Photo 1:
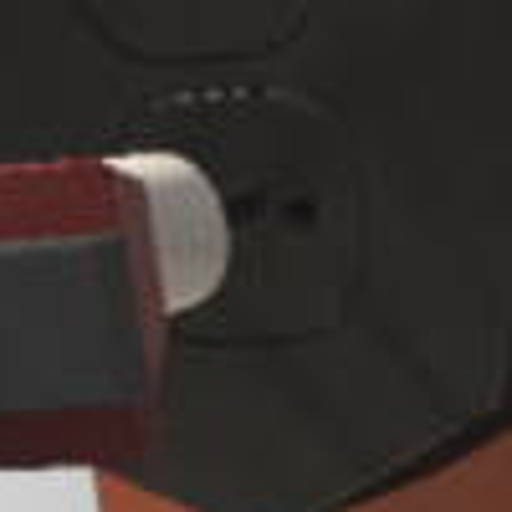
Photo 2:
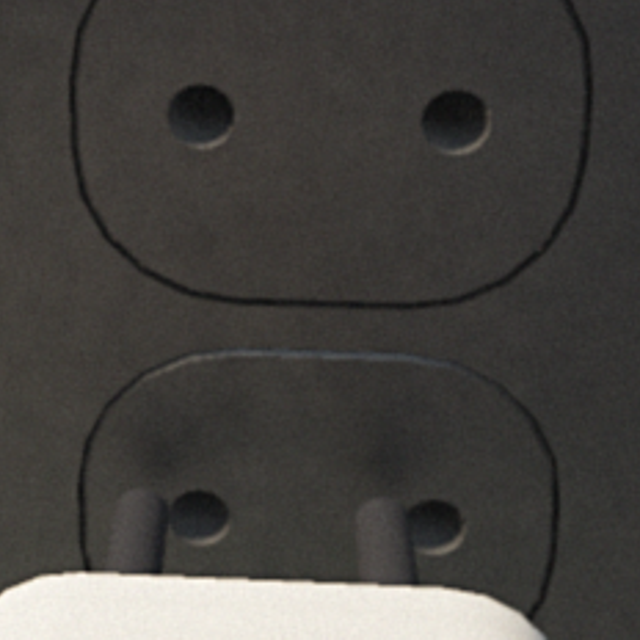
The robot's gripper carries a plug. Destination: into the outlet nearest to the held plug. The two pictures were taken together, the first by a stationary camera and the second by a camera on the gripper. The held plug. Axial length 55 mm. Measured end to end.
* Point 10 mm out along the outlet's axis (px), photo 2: (319, 606)
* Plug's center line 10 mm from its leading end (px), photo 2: (260, 598)
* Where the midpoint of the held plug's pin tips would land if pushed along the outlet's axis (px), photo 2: (262, 496)
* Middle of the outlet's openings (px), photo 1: (236, 217)
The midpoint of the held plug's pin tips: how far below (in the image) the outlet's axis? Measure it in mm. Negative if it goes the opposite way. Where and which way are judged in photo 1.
-3.0
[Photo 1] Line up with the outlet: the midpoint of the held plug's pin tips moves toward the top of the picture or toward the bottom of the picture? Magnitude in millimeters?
3.0 mm down
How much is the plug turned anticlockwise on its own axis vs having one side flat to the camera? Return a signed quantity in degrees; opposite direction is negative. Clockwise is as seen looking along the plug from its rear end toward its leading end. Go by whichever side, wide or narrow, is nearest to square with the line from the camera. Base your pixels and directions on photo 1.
-10.1
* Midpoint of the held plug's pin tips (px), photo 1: (193, 204)
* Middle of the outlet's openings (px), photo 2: (315, 522)
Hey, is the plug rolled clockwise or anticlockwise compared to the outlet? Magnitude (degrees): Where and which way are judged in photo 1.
0.0°
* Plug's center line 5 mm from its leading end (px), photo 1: (168, 212)
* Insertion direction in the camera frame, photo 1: [0.58, -0.23, 0.78]
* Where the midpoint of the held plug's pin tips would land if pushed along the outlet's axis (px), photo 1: (204, 201)
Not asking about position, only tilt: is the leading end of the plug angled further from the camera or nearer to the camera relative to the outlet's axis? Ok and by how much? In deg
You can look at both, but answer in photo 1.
0.0°
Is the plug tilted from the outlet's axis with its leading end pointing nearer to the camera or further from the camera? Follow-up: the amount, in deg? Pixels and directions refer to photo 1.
0.0°
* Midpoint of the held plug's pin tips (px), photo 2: (261, 513)
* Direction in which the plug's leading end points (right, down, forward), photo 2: [0.06, -0.26, 0.96]
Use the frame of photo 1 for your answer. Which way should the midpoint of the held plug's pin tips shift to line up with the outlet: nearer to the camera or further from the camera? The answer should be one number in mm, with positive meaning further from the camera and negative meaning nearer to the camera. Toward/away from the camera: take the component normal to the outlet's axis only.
-3.9
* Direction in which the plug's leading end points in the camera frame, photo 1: [0.58, -0.23, 0.78]
